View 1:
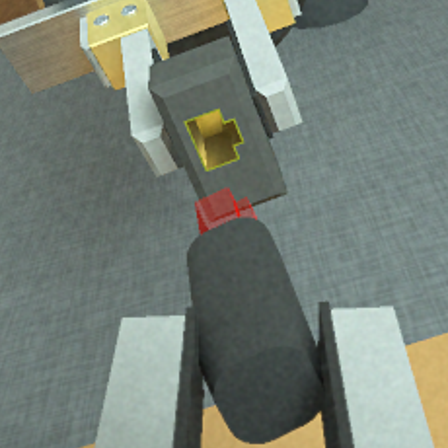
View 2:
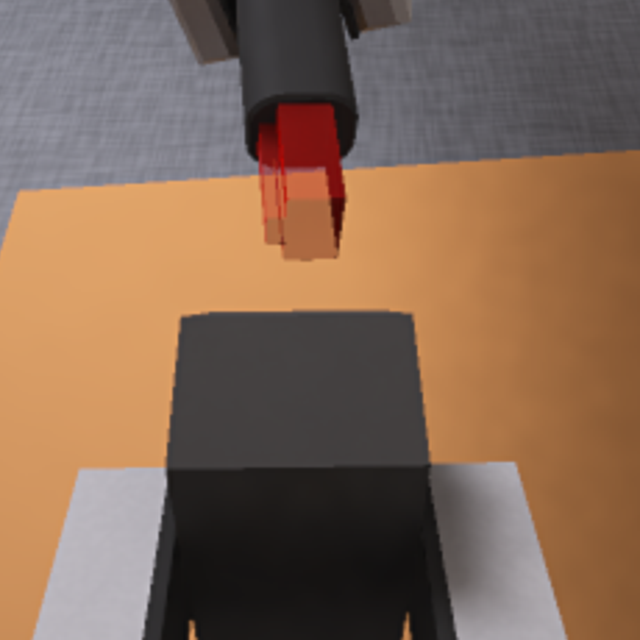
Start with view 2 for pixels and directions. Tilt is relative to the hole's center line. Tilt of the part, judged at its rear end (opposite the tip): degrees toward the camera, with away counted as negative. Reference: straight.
7°
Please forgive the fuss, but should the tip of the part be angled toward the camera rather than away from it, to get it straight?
Yes
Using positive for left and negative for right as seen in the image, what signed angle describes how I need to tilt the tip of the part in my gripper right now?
4°
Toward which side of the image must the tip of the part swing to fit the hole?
Left
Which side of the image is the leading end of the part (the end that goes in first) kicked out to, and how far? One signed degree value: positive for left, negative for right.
-4°
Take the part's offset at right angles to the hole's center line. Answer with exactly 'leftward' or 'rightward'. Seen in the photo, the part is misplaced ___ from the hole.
rightward
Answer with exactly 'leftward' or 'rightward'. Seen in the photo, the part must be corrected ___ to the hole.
leftward
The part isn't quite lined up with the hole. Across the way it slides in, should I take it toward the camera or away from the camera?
toward
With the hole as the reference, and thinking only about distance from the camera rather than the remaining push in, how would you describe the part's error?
Further from the camera than the target
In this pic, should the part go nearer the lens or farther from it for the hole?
Nearer
